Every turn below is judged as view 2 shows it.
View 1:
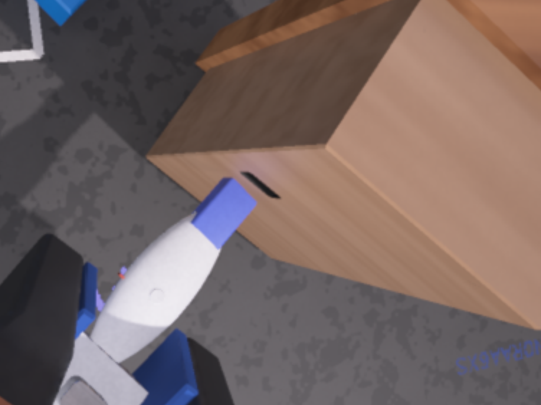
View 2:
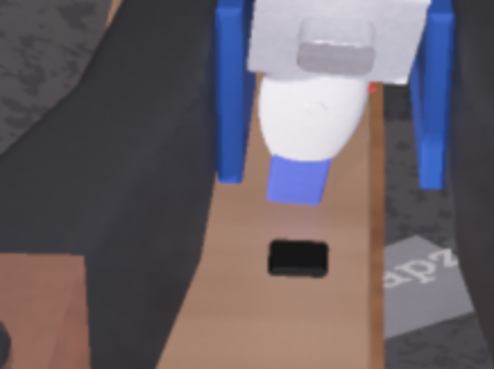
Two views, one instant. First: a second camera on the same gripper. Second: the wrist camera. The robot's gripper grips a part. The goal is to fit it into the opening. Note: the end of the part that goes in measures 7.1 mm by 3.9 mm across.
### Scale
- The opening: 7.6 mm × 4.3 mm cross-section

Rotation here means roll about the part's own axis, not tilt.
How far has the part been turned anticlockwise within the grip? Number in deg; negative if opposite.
0
